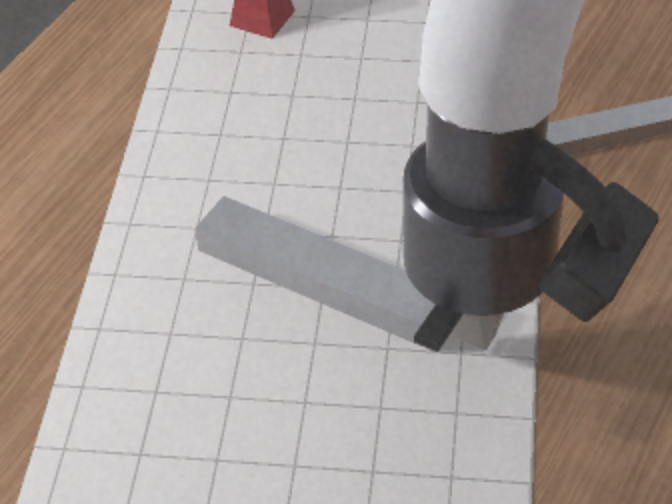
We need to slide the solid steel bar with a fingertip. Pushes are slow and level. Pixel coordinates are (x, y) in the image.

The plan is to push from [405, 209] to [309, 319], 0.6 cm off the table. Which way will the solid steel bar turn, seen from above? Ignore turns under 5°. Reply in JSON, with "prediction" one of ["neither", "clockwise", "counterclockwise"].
{"prediction": "clockwise"}
